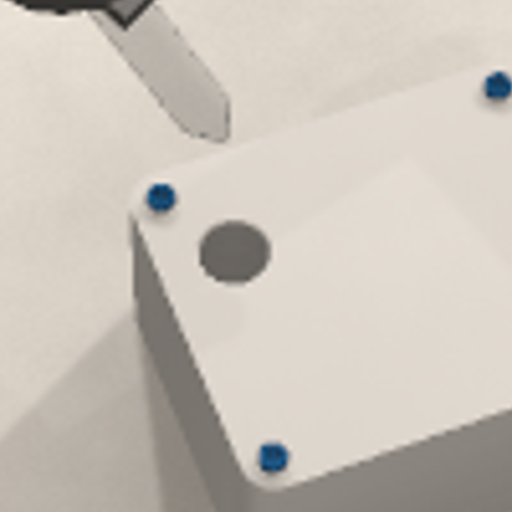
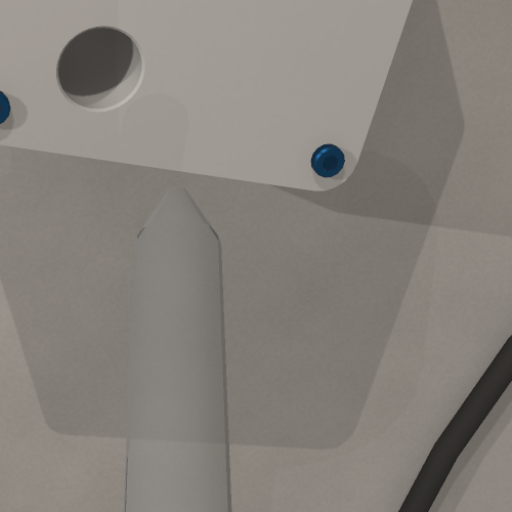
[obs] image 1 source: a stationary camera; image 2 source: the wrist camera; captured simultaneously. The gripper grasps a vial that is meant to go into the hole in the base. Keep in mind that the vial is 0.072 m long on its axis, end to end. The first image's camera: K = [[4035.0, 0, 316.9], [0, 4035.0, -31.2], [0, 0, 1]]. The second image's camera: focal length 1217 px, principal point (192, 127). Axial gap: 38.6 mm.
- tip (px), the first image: (224, 137)
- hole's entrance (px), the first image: (233, 252)
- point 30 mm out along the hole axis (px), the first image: (233, 161)
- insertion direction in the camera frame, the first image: [-0.01, 0.56, 0.83]
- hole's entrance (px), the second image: (101, 69)
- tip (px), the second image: (177, 194)
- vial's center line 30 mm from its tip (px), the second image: (177, 410)
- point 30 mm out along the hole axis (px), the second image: (159, 152)
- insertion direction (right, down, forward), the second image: [-0.30, -0.37, 0.88]
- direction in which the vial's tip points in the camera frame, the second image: [-0.01, -0.64, 0.77]
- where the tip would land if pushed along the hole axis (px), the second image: (99, 79)
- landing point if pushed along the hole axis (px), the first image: (225, 255)
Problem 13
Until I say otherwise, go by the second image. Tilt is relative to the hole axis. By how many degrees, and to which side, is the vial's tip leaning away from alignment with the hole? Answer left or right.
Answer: 16 degrees, right
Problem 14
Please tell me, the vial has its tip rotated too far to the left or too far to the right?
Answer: Too far to the right.
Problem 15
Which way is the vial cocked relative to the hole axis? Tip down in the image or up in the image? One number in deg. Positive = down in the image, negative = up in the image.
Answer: -17
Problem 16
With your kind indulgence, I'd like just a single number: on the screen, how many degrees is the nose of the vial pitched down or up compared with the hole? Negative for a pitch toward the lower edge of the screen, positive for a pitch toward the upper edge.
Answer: +17°
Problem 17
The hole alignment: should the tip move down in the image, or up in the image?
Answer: up
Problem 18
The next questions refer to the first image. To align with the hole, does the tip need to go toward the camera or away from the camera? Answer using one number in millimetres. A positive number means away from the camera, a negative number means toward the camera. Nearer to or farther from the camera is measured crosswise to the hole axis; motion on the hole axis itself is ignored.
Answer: 0.6
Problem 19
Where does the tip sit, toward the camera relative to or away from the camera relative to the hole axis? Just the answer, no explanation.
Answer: toward
